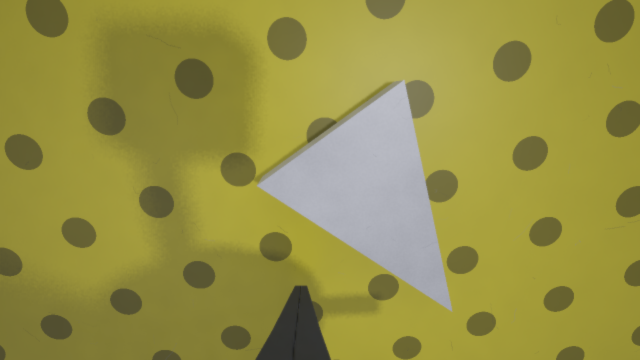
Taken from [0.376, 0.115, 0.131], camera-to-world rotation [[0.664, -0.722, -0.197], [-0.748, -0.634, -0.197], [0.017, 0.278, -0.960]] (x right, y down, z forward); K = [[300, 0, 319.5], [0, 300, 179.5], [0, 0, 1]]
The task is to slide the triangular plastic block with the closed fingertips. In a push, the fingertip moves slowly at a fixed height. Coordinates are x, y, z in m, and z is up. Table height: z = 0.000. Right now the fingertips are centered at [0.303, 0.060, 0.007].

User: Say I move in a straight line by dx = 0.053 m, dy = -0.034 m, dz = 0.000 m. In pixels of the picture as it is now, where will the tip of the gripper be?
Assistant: [429, 257]

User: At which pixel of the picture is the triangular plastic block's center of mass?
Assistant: [371, 196]

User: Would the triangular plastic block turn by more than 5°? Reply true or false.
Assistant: true
